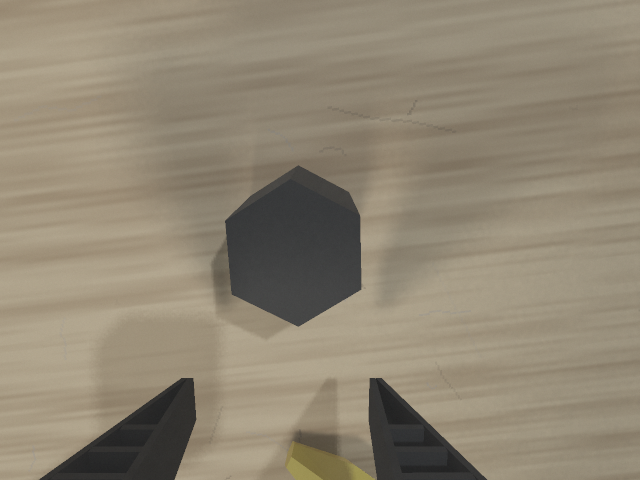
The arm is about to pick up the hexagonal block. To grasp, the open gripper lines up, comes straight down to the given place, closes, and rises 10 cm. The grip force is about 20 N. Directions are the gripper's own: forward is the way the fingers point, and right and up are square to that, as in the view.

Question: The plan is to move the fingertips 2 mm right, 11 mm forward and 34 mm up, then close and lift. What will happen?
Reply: It's held firmly, and lifts cleanly.
